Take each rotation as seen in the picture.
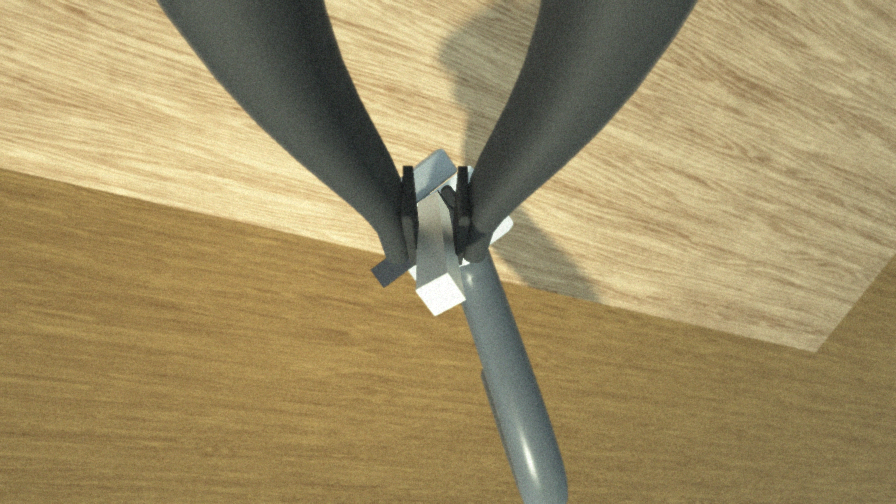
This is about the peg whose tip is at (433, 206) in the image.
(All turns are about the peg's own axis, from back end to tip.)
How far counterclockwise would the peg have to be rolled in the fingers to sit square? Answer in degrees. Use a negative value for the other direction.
-31
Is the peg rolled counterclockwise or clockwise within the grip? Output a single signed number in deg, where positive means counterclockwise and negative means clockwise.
31
